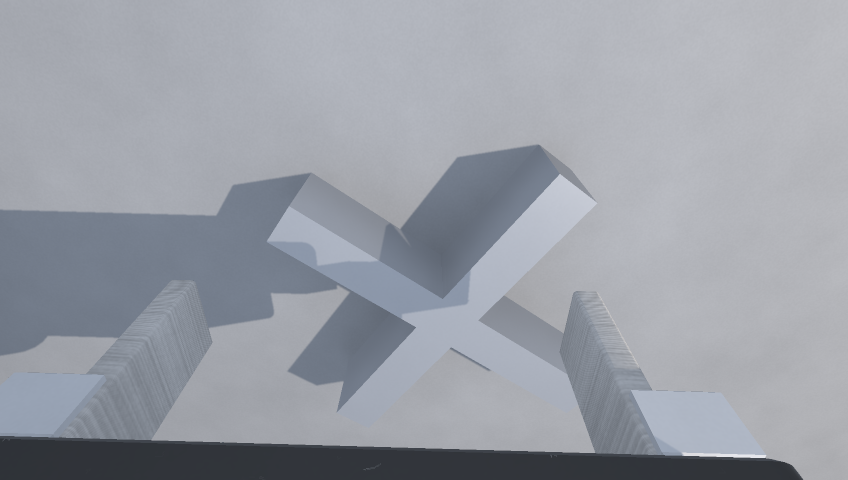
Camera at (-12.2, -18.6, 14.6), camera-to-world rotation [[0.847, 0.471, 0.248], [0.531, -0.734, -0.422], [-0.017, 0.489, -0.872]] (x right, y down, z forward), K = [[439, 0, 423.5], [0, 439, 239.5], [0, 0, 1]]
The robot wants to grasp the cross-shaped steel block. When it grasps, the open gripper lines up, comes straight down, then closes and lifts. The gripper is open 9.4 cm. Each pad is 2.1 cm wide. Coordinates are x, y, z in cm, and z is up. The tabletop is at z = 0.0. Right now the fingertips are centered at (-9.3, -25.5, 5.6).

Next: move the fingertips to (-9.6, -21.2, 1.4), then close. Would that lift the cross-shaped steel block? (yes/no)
no
